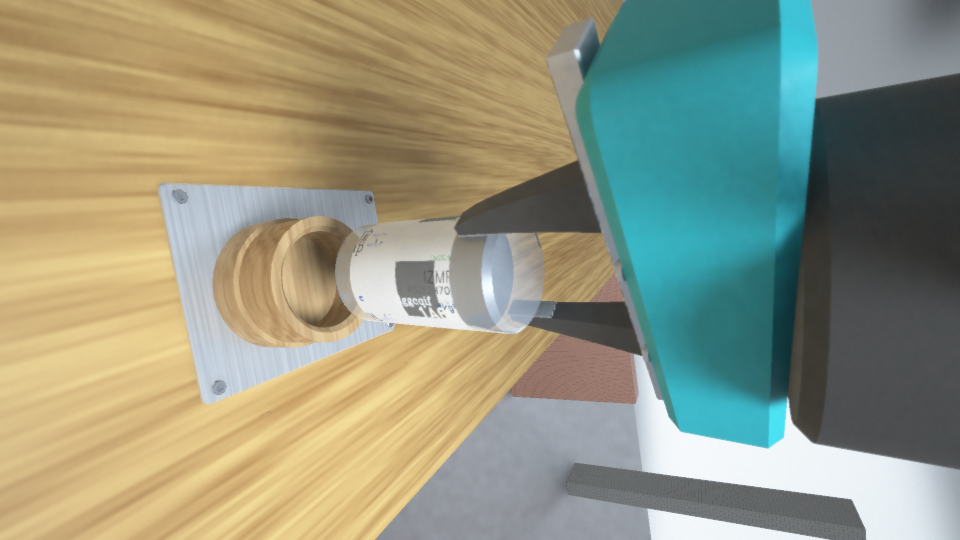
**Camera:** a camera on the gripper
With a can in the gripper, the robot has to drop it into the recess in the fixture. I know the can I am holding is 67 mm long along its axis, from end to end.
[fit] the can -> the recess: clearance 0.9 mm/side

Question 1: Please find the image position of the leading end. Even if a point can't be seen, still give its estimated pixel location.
x=372, y=272

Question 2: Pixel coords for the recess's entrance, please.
x=329, y=278

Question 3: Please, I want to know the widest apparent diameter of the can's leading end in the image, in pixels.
86 px

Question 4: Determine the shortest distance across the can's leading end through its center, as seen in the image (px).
66 px

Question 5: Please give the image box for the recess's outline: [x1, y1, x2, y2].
[285, 230, 364, 327]

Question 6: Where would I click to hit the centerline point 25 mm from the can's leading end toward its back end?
x=419, y=272

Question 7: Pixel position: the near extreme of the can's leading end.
x=336, y=276

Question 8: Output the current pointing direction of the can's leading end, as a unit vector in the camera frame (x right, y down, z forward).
[-0.84, 0.00, 0.55]

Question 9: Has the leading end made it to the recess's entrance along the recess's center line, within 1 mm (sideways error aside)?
No

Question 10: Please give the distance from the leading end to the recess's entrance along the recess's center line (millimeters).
20 mm

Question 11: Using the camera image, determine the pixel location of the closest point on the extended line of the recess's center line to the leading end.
x=364, y=274

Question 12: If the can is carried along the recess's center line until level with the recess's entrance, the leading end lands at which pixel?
x=337, y=276

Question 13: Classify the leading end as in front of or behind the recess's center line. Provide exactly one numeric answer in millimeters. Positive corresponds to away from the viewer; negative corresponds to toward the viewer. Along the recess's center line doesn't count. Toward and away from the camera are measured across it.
+4

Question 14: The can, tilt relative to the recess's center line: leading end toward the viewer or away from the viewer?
Away

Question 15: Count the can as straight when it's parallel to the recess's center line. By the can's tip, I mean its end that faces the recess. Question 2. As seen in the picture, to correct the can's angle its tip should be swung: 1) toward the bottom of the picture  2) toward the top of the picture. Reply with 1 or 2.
1
